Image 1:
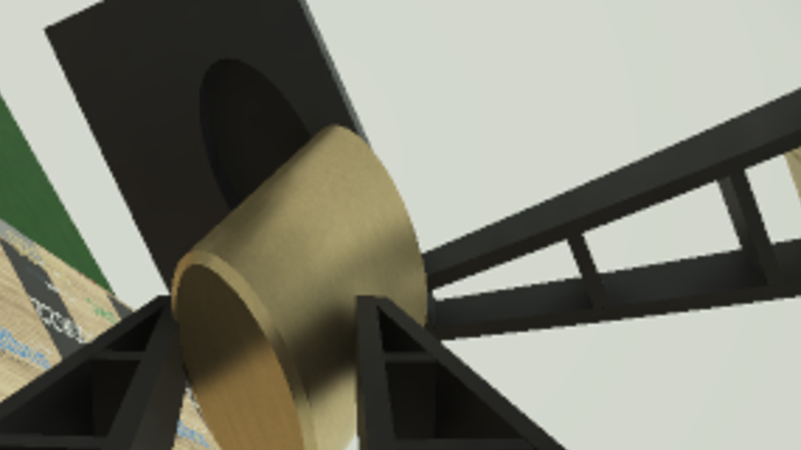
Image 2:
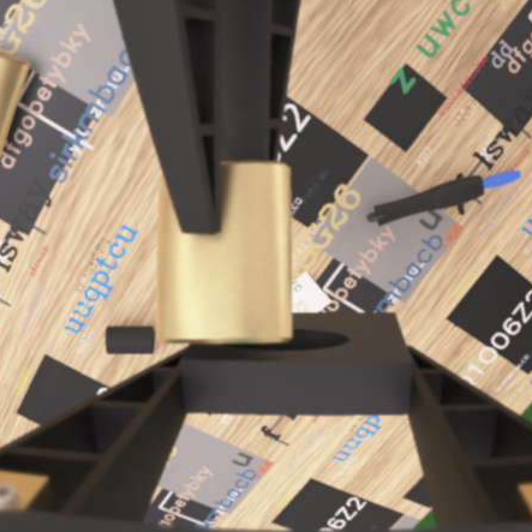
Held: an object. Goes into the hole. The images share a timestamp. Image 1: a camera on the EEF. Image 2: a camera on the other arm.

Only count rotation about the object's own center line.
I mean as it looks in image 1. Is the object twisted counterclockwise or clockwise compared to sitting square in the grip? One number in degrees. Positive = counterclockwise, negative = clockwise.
19
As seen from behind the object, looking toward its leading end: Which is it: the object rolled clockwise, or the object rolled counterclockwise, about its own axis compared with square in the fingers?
counterclockwise
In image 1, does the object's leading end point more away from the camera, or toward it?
away
